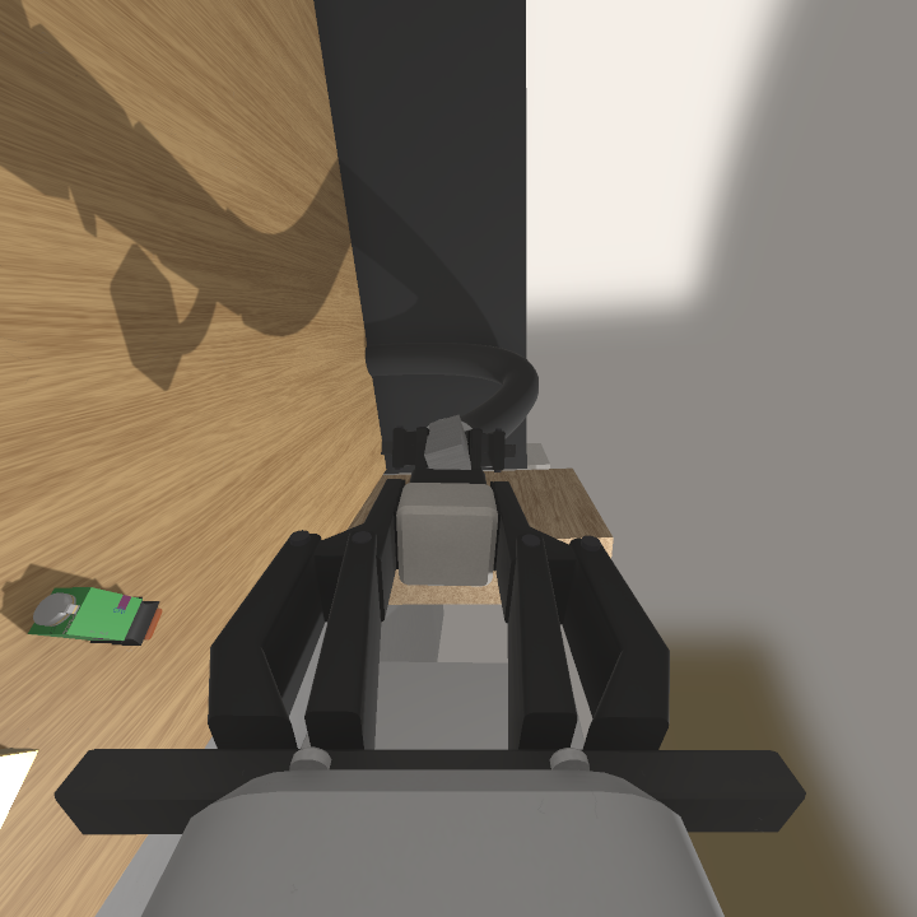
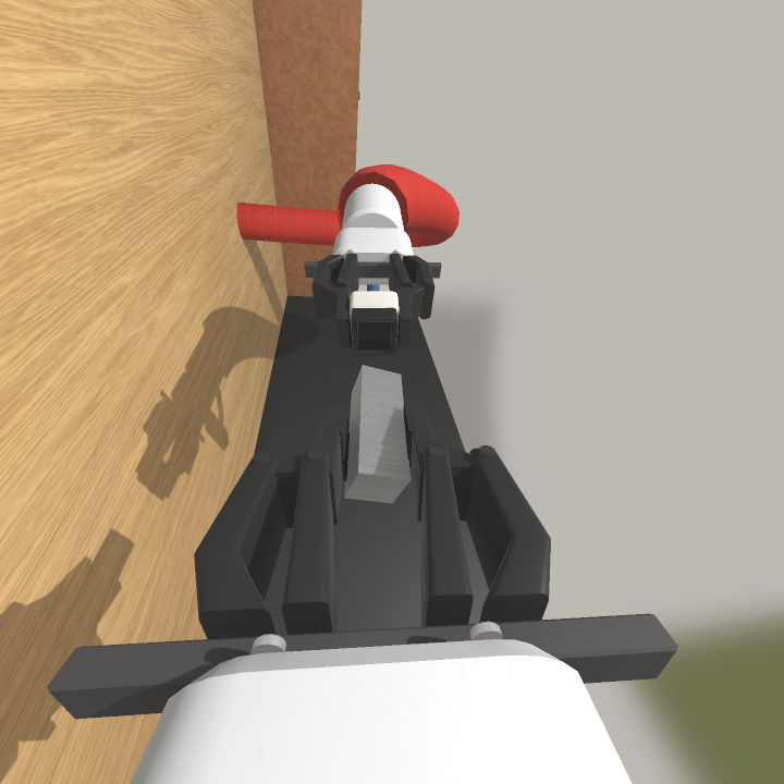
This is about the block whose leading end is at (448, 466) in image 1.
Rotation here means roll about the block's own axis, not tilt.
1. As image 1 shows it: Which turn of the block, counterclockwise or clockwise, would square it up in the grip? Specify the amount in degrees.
Clockwise, 19 degrees
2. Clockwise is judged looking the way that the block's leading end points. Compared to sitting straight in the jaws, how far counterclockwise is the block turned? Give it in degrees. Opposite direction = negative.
-19
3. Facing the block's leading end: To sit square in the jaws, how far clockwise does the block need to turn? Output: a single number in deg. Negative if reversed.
19
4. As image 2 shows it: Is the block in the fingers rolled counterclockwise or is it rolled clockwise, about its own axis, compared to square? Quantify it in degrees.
Clockwise, 19 degrees
